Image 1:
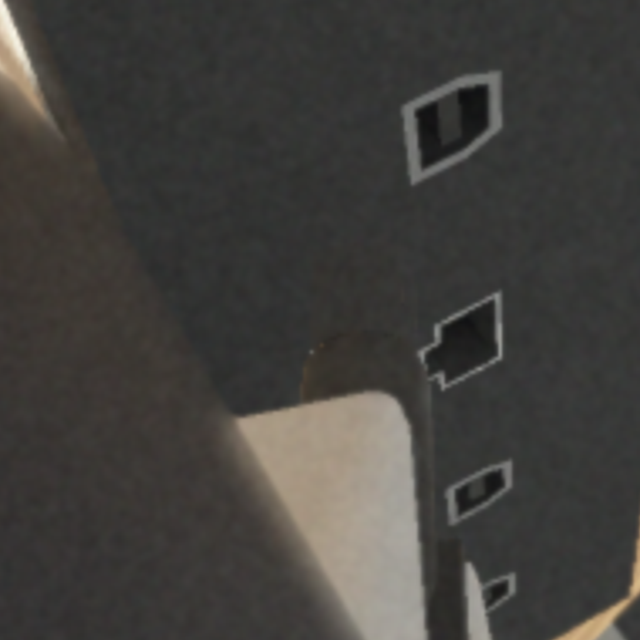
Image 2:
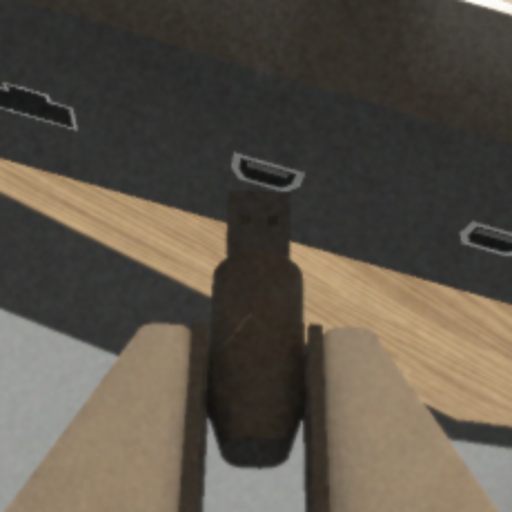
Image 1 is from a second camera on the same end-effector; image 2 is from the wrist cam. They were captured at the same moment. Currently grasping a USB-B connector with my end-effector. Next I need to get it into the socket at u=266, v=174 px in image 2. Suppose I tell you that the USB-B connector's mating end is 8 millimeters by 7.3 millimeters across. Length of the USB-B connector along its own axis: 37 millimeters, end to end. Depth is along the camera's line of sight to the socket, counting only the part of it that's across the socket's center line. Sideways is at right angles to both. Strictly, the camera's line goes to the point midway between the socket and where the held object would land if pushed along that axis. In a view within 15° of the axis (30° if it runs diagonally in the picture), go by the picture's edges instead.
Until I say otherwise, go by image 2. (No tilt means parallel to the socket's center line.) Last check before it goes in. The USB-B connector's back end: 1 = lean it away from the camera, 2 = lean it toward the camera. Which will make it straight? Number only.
1
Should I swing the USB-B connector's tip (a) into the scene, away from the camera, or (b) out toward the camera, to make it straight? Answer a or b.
b
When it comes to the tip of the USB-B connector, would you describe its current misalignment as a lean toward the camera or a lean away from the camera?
Away
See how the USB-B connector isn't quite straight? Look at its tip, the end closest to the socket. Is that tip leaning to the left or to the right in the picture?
Left
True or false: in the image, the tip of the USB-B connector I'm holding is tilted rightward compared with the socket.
False
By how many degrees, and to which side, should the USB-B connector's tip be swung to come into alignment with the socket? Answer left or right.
10 degrees, right
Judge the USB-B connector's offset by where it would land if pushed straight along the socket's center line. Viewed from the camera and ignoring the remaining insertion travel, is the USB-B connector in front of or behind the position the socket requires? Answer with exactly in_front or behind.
in_front
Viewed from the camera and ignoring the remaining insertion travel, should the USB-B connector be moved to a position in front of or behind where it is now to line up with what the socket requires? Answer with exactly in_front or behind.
behind
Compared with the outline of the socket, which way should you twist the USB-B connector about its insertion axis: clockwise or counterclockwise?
Twist it clockwise.
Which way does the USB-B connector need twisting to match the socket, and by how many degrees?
Clockwise, 9°
